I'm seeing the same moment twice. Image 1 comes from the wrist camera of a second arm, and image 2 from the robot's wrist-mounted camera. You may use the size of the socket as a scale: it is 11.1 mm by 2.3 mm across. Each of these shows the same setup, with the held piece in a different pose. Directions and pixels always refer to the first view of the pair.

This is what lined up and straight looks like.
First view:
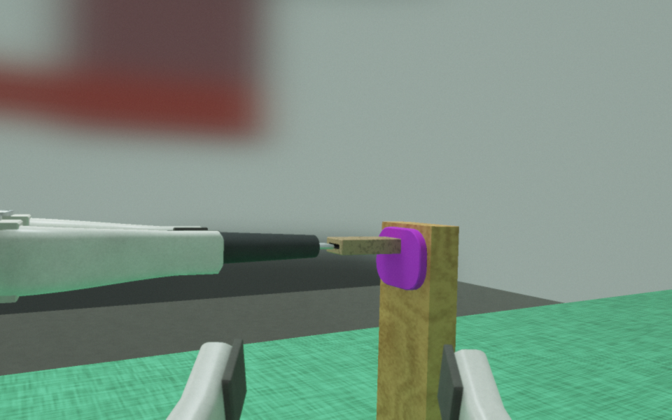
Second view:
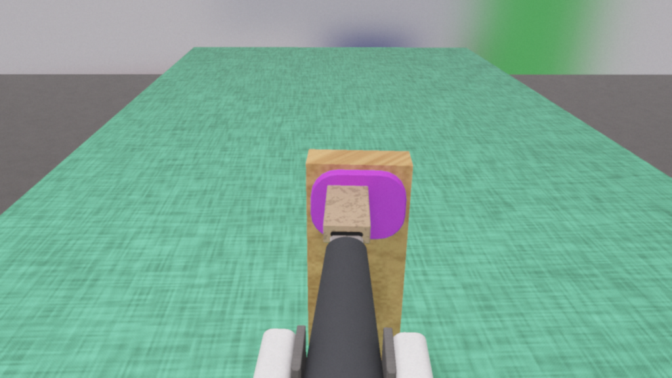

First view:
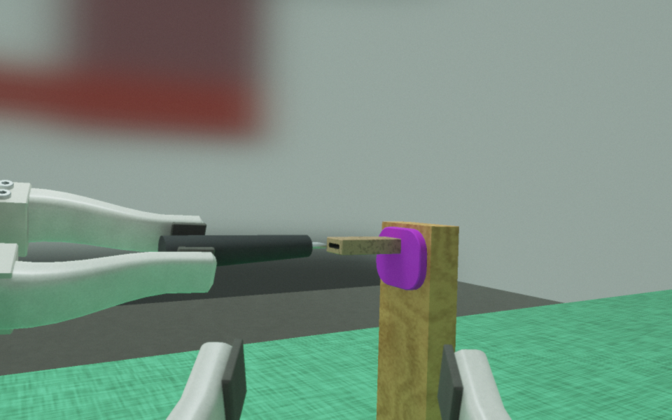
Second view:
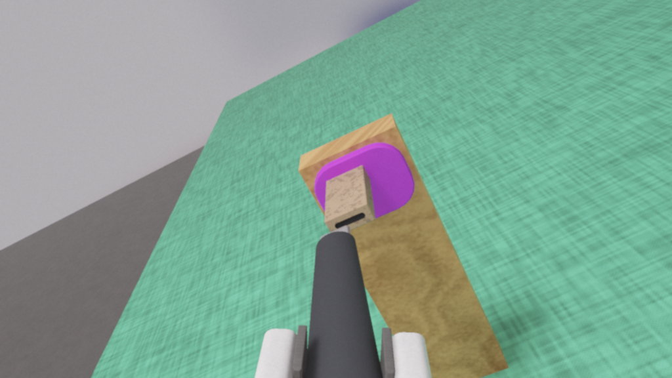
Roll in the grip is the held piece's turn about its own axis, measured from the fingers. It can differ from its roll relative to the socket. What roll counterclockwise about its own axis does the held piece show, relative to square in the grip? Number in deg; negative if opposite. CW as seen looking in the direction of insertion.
27
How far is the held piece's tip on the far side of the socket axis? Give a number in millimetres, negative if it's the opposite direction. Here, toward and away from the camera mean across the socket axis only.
5.7
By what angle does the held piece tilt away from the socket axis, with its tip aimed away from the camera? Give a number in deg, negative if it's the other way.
1
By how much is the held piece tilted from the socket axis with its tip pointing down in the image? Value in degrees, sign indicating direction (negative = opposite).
-2
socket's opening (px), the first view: (334, 245)
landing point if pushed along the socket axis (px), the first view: (328, 244)
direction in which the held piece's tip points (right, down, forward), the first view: [0.88, -0.01, 0.47]
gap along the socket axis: 3.7 mm

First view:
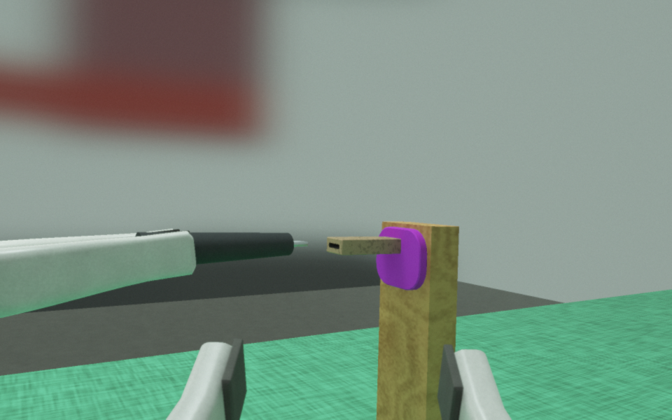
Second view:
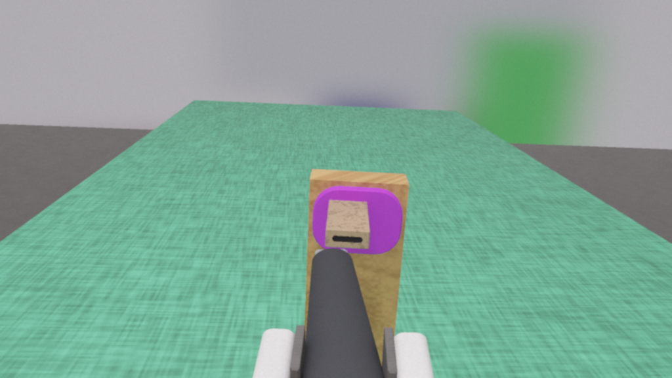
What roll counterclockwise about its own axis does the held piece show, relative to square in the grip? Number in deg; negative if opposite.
0
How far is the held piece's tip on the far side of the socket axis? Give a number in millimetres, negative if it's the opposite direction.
5.3
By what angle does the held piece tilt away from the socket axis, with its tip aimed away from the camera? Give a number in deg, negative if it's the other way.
4
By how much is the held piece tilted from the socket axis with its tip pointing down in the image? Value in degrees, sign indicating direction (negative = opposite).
-2
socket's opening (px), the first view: (334, 245)
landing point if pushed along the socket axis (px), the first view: (328, 242)
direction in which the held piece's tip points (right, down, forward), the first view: [0.85, 0.00, 0.52]
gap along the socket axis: 13.5 mm
